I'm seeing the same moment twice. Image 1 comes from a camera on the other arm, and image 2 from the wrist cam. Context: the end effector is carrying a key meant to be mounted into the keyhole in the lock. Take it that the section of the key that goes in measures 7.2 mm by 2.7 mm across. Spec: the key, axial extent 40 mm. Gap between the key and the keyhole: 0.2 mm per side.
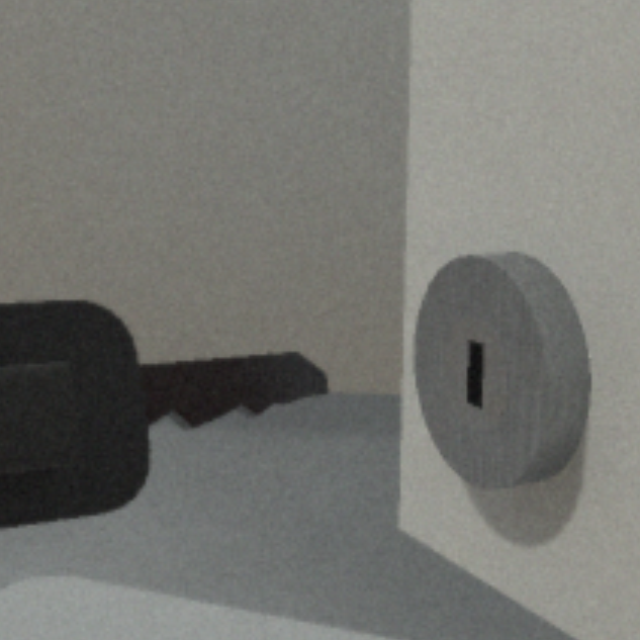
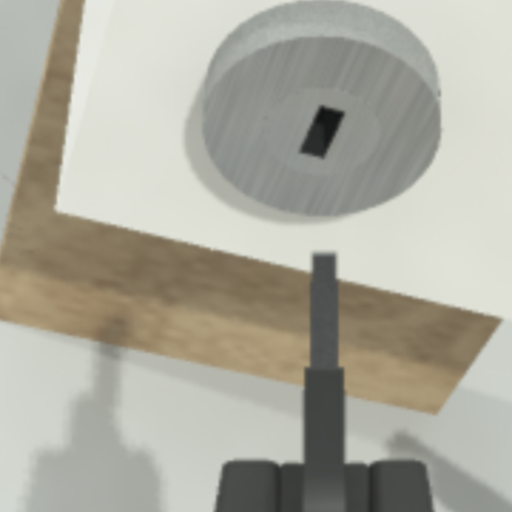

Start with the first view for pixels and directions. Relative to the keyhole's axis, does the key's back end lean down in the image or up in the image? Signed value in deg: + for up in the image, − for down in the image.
1

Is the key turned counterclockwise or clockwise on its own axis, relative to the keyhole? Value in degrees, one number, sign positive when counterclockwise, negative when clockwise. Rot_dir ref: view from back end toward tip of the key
19

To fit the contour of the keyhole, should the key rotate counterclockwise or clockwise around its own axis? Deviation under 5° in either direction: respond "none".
Clockwise
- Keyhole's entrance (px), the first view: [475, 374]
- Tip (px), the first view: [321, 384]
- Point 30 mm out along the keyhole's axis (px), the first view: [233, 406]
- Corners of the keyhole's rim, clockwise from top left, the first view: [469, 339], [484, 344], [482, 409], [466, 402]
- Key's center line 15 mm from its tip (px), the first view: [187, 398]
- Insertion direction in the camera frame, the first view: [0.82, -0.15, 0.55]
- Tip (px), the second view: [324, 258]
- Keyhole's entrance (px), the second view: [322, 132]
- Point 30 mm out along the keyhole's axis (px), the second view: [319, 338]
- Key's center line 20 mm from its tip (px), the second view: [324, 408]
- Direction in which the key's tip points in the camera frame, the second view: [0.00, -0.83, 0.56]
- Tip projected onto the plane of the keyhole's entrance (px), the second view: [325, 125]
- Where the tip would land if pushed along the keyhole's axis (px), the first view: [476, 364]

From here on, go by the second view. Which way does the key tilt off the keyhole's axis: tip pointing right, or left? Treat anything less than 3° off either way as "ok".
ok
